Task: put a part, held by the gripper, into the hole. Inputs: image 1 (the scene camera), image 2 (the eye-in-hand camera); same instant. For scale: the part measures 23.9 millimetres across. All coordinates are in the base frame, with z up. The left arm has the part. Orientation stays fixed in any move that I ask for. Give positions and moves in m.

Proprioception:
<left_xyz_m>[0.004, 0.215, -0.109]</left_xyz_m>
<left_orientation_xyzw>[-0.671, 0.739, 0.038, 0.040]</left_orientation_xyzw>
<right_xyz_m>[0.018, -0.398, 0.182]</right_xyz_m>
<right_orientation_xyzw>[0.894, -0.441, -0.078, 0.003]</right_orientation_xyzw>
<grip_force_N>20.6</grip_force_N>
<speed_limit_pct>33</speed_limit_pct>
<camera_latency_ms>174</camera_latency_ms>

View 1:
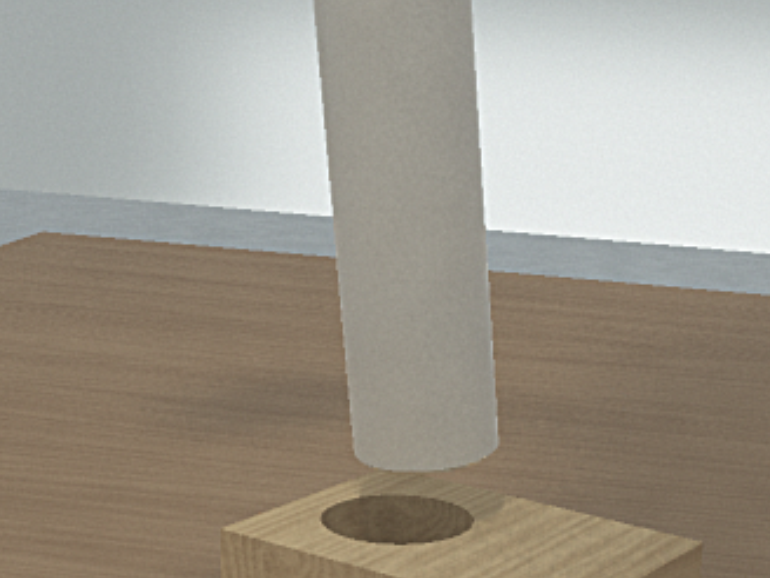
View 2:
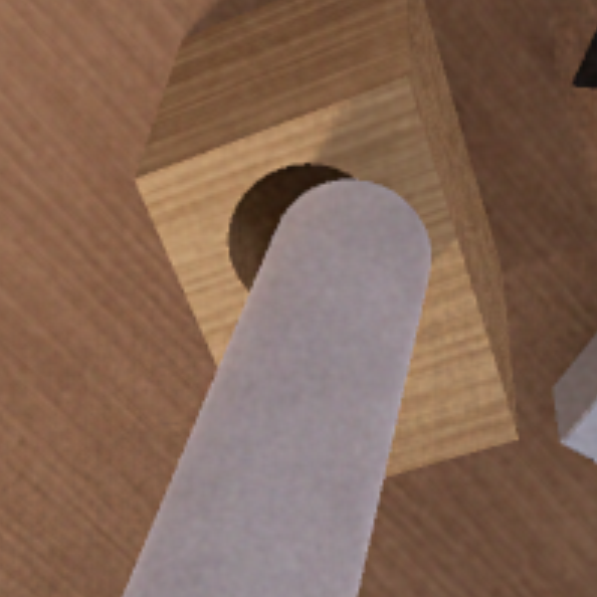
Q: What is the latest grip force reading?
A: 20.6 N
